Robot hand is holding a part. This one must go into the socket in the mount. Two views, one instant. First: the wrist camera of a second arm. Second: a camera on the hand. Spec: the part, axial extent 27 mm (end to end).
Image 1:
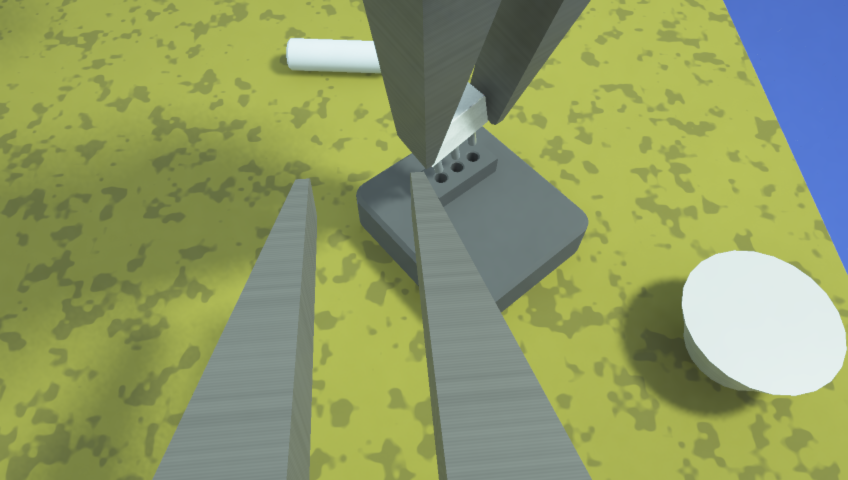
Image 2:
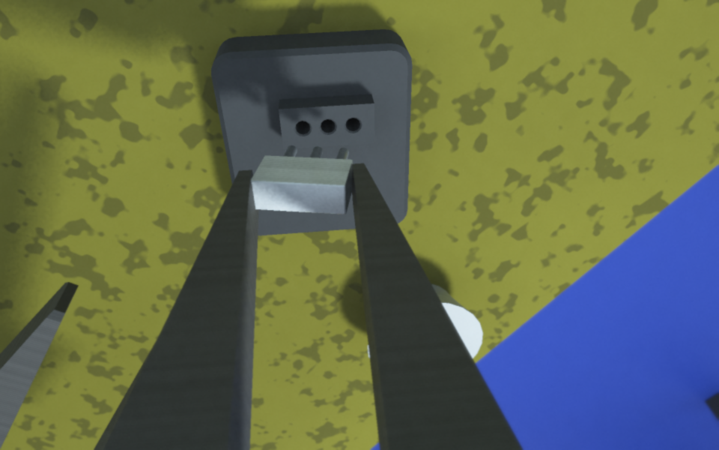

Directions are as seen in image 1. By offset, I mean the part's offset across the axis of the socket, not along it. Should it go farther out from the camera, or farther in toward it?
Farther out from the camera, 4 mm.
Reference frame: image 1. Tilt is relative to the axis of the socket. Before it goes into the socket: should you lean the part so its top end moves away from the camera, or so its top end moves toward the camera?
away
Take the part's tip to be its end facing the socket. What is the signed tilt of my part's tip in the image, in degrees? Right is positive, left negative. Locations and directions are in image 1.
9°
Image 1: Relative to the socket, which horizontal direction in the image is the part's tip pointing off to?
Right
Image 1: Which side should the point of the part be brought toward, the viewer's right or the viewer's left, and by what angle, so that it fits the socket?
The viewer's left, 9°
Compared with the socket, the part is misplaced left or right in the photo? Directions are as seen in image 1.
Left
